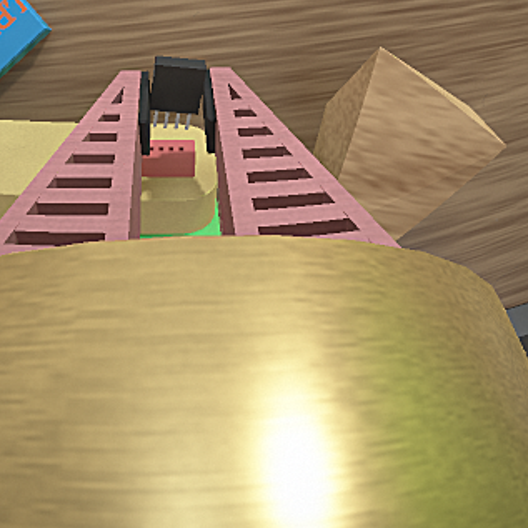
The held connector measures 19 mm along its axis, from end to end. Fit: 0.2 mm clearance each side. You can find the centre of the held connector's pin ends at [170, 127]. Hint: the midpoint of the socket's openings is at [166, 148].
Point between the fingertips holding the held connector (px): [175, 86]
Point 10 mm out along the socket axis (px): [166, 117]
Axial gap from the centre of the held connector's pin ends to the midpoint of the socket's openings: 11 mm
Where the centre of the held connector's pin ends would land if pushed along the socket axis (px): [170, 161]
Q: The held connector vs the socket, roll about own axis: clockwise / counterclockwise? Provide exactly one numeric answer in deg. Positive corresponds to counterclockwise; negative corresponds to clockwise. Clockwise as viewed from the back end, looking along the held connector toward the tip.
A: 0
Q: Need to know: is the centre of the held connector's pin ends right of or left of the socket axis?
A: Right
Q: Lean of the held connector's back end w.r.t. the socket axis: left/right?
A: Right
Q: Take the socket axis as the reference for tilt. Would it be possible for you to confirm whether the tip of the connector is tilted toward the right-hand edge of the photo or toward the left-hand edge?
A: It is tilted toward the left-hand edge.
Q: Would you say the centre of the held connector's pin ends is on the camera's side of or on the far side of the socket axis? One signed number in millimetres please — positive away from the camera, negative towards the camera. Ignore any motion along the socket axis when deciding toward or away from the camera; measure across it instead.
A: -5
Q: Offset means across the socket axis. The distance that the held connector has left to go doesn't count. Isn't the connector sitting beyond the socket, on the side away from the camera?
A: No
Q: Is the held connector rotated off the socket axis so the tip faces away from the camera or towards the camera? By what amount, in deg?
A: Away, 1°
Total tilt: 6°
